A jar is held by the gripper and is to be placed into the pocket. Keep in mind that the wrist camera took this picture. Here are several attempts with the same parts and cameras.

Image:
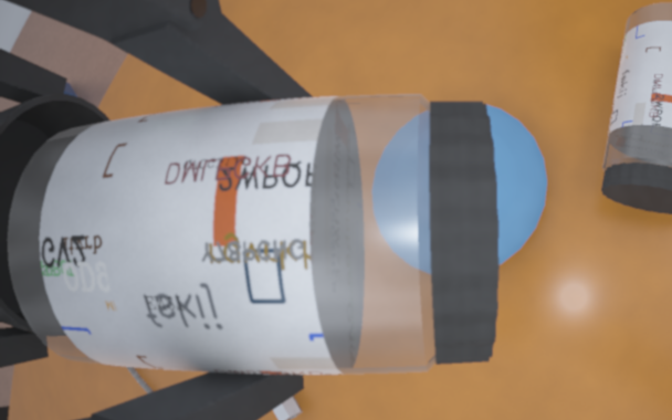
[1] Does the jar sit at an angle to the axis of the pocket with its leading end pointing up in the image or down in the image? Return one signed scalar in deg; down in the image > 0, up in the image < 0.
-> 2
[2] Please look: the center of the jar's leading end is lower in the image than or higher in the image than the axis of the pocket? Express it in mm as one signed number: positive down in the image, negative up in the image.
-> 8.5
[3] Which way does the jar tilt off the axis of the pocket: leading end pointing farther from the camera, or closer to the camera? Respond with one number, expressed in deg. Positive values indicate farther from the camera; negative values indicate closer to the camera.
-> -11

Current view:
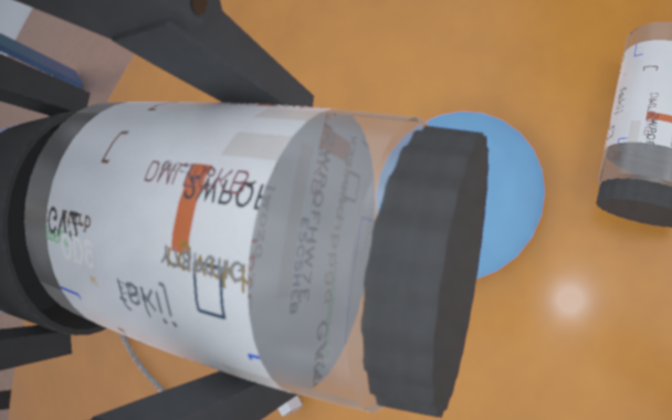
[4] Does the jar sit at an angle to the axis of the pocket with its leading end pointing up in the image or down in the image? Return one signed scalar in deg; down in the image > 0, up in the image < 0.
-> -6
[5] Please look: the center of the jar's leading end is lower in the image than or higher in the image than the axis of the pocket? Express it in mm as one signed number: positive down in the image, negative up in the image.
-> -4.1
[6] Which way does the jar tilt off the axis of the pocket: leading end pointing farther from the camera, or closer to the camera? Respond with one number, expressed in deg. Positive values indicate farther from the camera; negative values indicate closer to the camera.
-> 0

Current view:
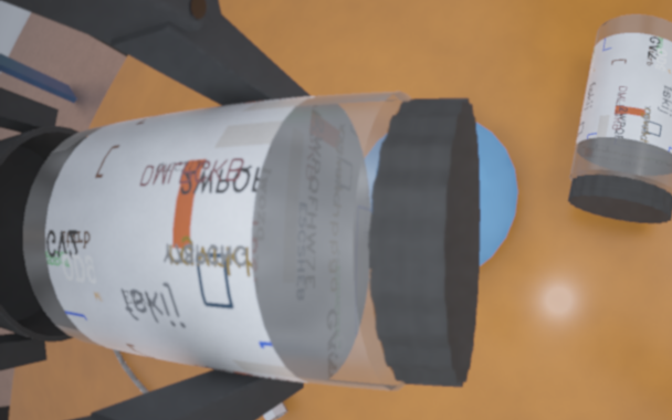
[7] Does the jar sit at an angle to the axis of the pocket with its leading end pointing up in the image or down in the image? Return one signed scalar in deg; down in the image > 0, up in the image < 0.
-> 0
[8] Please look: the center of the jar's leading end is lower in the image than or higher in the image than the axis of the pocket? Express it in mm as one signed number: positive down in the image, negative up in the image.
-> 0.3
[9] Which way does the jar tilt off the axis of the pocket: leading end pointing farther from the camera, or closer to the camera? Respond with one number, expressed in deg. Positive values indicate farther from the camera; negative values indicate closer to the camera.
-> 0
